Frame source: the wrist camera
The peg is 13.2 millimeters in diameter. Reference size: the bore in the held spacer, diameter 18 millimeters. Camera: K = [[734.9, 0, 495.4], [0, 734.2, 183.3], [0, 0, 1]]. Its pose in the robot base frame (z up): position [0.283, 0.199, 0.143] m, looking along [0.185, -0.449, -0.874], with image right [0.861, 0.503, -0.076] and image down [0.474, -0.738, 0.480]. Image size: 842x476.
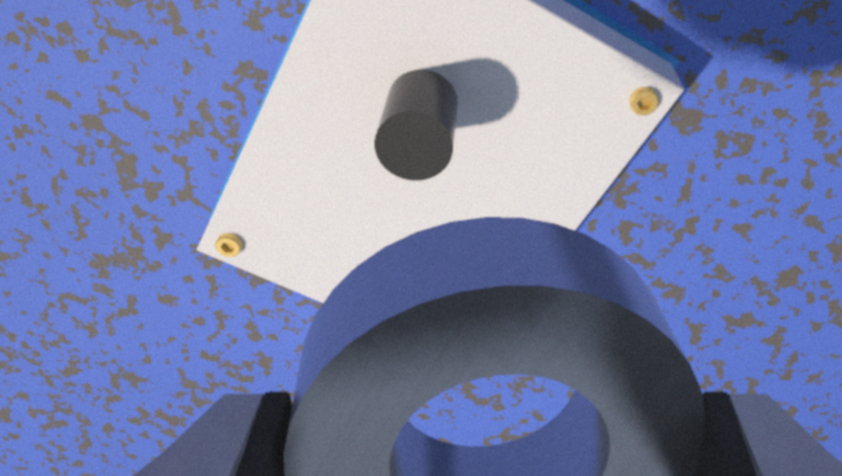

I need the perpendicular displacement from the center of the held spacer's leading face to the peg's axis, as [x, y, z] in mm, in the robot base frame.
[-7.4, -12.8, 0.7]
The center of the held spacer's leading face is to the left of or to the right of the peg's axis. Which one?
Right
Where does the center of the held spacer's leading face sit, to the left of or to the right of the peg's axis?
Right
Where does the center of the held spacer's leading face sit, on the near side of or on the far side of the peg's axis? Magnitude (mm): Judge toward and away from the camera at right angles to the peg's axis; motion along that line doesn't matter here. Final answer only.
Near side, 8.9 mm
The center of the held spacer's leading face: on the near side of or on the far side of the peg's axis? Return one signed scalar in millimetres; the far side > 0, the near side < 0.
-8.9
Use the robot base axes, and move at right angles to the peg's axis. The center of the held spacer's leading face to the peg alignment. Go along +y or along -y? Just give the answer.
-y
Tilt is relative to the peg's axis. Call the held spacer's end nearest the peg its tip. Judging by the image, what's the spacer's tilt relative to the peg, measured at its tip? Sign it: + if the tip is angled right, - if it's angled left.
-6°
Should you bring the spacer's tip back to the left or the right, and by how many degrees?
The right, 6°
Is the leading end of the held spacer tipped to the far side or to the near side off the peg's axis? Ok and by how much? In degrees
Far side, 6 degrees
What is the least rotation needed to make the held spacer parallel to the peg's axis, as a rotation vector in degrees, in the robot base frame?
[8, -4, -1]
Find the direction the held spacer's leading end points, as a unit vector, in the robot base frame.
[-0.15, -0.14, -0.98]
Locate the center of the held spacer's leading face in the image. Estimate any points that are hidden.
[486, 375]
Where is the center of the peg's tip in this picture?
[413, 147]
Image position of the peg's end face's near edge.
[416, 111]
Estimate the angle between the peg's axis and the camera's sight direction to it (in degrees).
29 degrees
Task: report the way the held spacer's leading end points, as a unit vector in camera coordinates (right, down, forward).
[-0.12, -0.44, 0.89]
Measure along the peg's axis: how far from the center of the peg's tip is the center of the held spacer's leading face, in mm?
58.3 mm
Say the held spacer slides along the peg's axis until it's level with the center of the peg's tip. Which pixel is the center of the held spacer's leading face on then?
[490, 107]
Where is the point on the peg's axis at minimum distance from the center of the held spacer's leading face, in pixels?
[357, 427]
